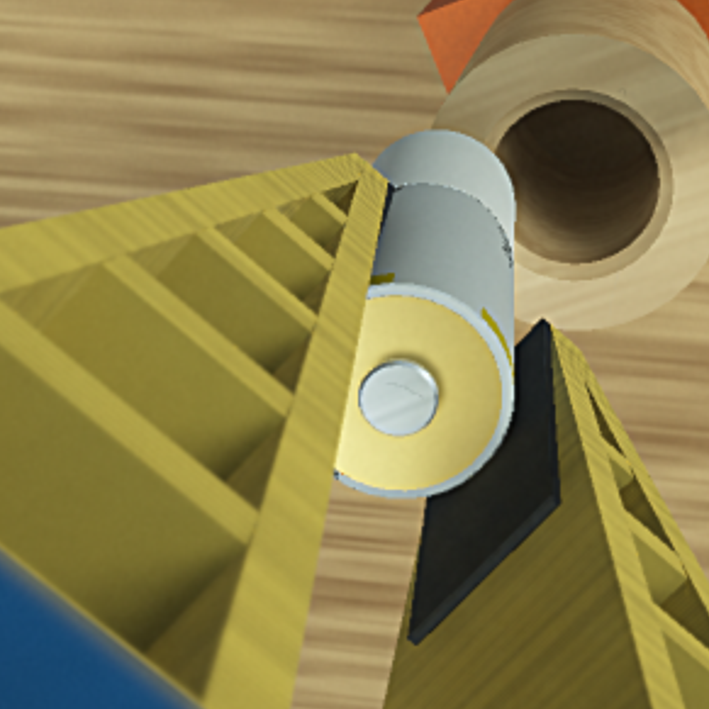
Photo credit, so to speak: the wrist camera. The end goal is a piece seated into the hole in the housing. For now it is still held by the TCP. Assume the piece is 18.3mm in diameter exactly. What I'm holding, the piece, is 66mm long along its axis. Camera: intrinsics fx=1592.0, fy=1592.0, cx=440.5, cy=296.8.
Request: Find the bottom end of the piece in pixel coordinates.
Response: [437, 205]
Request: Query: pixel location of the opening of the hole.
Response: [572, 187]
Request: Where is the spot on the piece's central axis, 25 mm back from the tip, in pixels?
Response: [426, 261]
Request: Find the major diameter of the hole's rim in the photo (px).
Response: 172
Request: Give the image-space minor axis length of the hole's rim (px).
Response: 164
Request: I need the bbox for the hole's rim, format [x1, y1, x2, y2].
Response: [487, 102, 659, 268]
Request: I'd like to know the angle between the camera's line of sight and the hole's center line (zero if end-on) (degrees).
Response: 17
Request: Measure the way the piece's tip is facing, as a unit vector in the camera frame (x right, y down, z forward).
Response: [0.05, -0.29, 0.96]
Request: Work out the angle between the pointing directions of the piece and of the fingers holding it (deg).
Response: 0
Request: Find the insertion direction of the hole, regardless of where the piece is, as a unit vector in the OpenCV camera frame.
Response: [0.14, -0.35, 0.93]
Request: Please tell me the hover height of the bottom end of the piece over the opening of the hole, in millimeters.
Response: 4.9
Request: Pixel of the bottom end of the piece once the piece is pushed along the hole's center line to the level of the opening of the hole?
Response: [443, 193]
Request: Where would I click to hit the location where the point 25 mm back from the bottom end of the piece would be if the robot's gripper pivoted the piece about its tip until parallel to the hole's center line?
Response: [402, 275]
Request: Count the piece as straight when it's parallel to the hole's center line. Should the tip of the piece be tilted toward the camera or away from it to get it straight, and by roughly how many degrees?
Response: Toward the camera, 5°
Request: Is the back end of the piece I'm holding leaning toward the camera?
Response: Yes.
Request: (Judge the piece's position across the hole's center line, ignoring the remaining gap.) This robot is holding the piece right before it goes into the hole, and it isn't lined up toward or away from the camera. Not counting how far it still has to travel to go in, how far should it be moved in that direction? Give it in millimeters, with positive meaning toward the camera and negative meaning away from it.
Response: +6.3 mm
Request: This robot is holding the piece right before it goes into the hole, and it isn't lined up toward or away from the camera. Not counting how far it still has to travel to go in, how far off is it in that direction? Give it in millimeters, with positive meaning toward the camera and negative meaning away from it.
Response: -6.3 mm
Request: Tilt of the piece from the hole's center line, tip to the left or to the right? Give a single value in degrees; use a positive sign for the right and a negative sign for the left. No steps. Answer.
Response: -4
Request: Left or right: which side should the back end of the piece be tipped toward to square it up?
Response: Left
